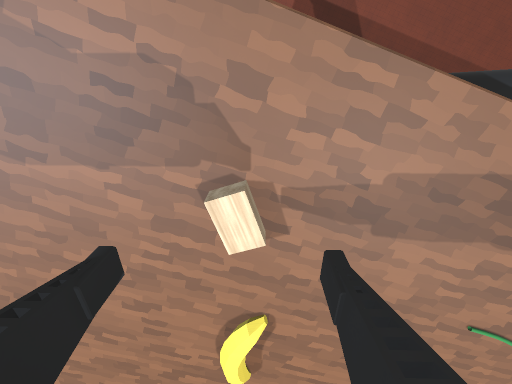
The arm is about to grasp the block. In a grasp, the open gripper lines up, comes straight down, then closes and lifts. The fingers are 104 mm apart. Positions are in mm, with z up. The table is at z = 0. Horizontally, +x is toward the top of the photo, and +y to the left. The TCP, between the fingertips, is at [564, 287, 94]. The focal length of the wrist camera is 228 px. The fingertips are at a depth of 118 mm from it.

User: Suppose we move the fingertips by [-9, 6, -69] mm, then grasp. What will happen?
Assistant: The fingers miss it, and close on air.
